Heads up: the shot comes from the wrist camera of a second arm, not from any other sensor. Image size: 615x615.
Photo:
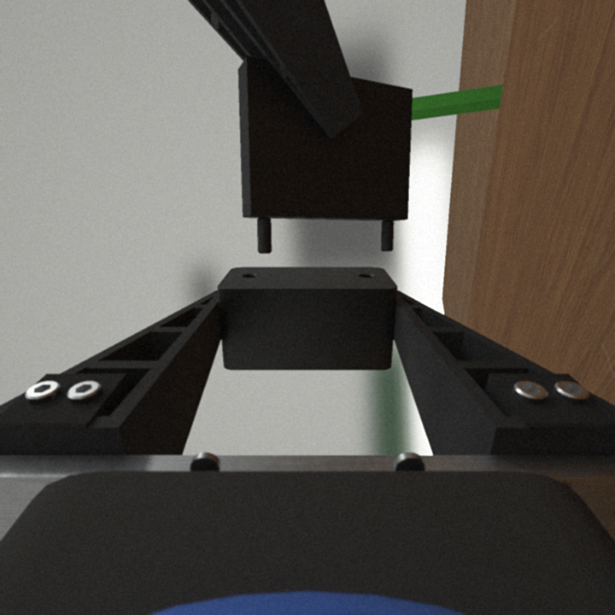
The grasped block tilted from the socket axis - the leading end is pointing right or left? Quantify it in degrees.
1 deg right
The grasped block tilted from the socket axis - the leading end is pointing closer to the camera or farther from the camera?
closer
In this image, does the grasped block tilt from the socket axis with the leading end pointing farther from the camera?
no
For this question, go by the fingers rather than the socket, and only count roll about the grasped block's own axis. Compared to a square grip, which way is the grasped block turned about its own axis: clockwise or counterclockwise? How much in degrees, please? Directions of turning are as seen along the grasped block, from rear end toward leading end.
11 deg counterclockwise
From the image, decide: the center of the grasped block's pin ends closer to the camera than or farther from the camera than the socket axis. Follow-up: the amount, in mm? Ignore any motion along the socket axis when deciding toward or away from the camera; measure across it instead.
20.2 mm closer
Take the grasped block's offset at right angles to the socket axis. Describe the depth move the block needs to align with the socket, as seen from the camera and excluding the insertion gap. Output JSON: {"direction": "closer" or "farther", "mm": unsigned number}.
{"direction": "farther", "mm": 20.2}
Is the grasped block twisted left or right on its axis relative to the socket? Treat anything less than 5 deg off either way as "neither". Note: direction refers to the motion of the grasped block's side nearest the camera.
right
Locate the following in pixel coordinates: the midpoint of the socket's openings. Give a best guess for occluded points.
[308, 275]
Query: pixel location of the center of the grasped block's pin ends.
[330, 252]
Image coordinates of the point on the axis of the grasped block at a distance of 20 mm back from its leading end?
[330, 192]
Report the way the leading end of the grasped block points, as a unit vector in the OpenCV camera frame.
[0.01, 0.99, 0.16]
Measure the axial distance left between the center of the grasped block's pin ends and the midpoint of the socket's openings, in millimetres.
13.5
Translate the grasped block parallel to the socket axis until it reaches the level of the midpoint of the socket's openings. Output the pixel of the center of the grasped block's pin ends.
[329, 290]
